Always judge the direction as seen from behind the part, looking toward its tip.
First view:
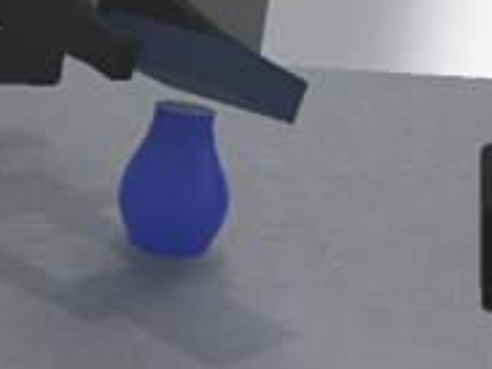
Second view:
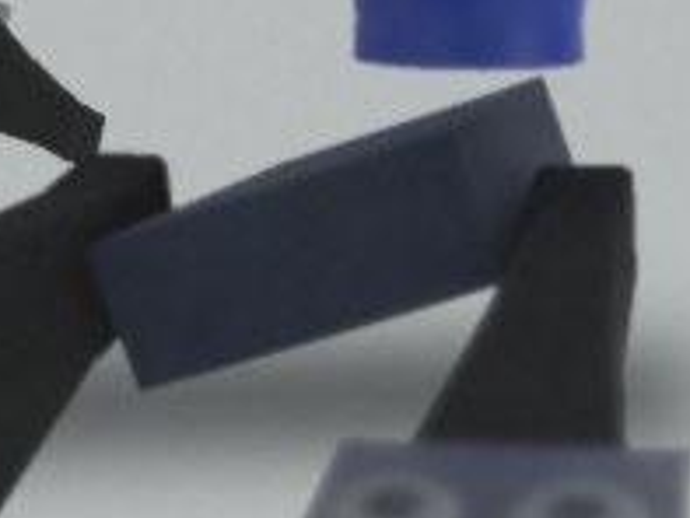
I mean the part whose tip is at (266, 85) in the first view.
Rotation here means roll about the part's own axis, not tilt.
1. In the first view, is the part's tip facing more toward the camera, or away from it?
Toward
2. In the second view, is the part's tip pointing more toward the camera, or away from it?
Away
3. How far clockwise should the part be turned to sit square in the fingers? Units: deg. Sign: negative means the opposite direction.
19
